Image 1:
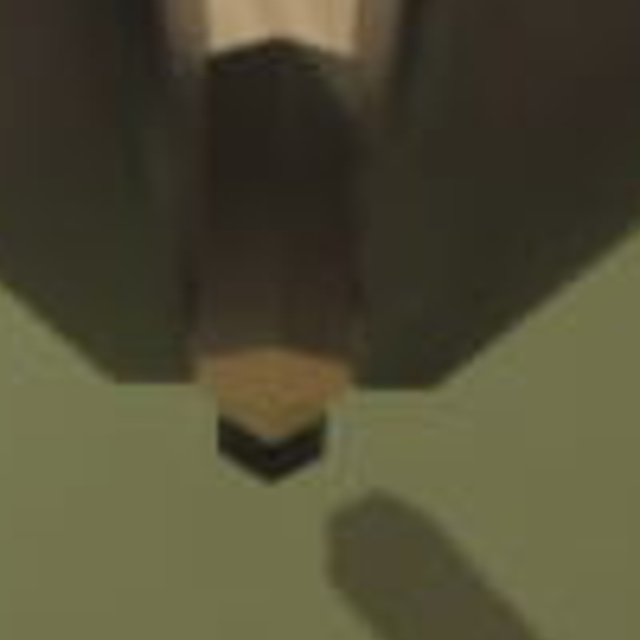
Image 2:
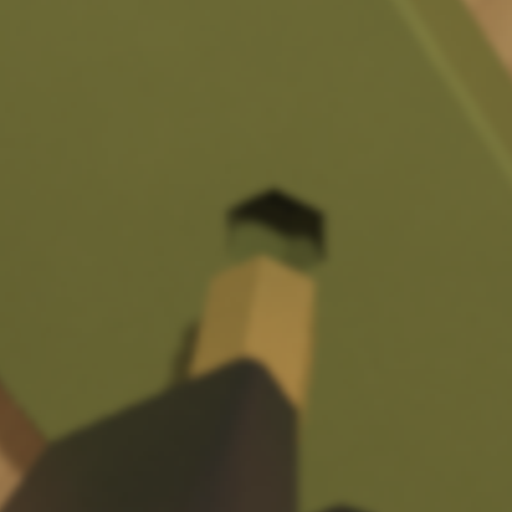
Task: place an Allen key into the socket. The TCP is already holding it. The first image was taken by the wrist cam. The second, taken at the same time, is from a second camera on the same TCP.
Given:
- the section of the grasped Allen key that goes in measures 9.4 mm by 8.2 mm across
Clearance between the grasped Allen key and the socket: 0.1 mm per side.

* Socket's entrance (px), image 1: (272, 425)
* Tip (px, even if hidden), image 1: (272, 384)
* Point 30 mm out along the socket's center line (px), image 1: (274, 277)
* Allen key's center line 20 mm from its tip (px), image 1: (275, 278)
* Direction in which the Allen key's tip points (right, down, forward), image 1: [-0.03, 0.22, 0.98]
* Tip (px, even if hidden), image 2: (264, 299)
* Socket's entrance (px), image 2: (276, 235)
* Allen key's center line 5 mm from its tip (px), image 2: (258, 336)
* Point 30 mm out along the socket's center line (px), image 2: (232, 469)
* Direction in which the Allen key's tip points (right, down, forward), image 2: [0.12, -0.47, 0.88]
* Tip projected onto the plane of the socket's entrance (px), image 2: (277, 234)
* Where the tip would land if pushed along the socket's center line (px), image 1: (272, 424)
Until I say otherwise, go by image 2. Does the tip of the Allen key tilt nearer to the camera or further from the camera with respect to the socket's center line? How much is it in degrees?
0.2 degrees further
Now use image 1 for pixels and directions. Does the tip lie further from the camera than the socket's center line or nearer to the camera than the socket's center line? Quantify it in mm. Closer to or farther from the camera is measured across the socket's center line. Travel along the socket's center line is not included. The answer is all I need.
0.1 mm further
